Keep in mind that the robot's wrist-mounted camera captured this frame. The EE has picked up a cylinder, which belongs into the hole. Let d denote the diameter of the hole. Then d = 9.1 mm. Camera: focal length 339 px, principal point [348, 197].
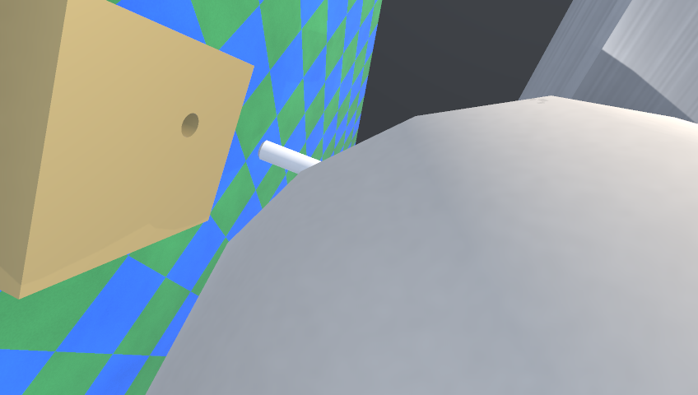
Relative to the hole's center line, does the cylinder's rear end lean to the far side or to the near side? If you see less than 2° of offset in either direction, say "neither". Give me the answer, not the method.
far side
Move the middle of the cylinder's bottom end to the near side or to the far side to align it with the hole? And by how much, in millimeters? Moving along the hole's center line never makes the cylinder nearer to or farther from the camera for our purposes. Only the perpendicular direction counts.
5.6 mm to the near side
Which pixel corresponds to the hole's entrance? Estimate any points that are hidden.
[190, 125]
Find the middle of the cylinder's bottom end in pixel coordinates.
[261, 149]
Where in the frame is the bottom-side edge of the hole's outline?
[185, 137]
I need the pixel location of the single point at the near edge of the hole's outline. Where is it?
[182, 122]
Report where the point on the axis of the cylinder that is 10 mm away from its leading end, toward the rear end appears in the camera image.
[286, 158]
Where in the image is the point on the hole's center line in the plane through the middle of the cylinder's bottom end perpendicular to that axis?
[253, 152]
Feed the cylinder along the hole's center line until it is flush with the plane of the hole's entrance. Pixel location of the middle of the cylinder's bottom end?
[200, 123]
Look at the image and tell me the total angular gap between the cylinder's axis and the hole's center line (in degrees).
6
